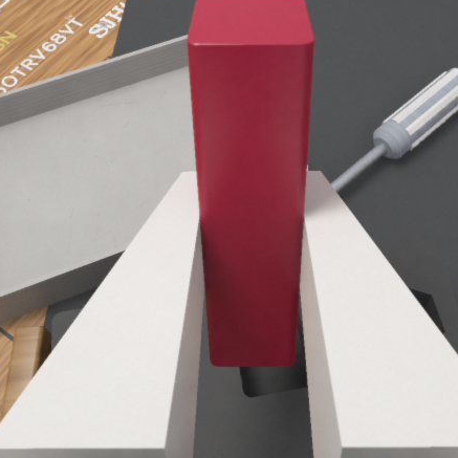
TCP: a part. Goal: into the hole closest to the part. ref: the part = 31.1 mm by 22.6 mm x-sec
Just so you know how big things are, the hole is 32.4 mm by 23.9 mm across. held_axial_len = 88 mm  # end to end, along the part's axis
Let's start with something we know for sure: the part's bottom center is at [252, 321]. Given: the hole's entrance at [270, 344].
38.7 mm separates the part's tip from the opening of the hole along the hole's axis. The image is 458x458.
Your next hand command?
Swing the part's top 4.3° left and 21.3° towards the camera, pivoting on its bottom. Roll it 9.0° counterclockwise, as seen from its top. Move the part 4.9 mm right and 5.3 mm away from the camera. Then push it straight in.
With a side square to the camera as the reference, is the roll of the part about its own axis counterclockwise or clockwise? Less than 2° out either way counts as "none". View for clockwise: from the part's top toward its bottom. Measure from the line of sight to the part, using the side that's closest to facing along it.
none
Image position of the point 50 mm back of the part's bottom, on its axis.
[251, 174]
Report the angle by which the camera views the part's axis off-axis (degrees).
41.5°
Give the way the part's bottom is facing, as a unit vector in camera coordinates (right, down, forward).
[0.01, 0.82, 0.57]
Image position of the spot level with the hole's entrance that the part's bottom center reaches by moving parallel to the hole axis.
[257, 361]
